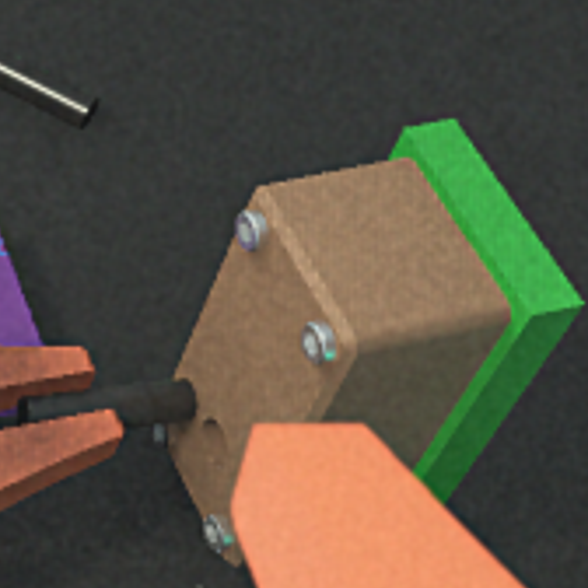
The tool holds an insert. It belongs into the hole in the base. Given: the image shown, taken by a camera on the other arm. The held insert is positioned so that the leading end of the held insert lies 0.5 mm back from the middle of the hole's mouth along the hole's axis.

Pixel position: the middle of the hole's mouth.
(214, 442)
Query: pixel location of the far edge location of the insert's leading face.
(177, 402)
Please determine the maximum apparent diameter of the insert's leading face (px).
44
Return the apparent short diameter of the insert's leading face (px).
19
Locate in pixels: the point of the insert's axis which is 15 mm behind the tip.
(104, 409)
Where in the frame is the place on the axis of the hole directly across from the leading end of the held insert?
(211, 443)
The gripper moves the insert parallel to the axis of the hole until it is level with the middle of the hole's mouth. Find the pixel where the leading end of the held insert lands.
(189, 399)
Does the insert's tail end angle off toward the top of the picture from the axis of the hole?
Yes
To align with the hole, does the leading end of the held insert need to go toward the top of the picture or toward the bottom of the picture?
Down
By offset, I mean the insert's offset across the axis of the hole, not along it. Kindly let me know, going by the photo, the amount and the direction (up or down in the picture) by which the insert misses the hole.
Up, 8.2 mm
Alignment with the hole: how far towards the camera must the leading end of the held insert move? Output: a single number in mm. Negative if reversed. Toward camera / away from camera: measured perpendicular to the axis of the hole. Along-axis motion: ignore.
5.2
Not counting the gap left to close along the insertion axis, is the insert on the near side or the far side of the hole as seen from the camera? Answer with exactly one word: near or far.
far
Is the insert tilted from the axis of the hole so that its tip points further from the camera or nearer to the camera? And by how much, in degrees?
0.6° nearer
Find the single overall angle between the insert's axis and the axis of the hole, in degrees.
5.6
